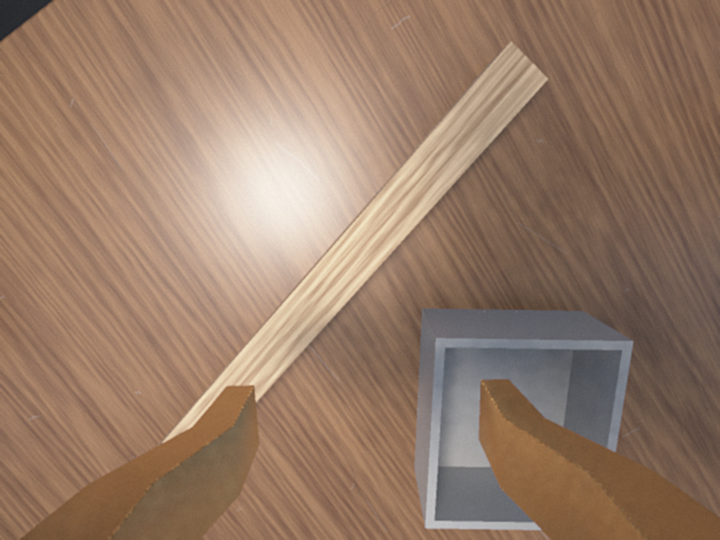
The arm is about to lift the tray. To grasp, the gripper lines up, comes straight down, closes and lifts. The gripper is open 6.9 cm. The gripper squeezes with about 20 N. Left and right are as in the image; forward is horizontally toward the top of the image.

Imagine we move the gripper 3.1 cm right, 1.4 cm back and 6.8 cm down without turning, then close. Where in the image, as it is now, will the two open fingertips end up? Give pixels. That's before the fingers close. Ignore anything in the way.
(357, 364) and (504, 361)

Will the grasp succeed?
Yes

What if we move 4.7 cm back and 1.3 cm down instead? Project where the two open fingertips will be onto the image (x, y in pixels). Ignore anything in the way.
(272, 513) and (461, 509)

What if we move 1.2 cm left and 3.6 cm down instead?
(249, 366) and (424, 361)

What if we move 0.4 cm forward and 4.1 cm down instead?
(280, 351) and (451, 347)
